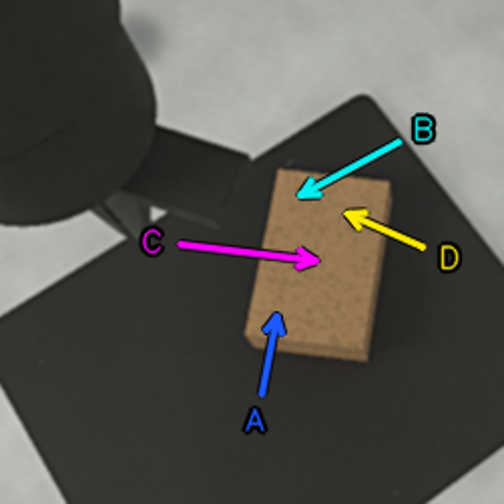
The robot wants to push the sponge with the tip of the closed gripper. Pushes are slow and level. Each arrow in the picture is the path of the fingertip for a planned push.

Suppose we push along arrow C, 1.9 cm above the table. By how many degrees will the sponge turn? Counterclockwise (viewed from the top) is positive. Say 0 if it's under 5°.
0
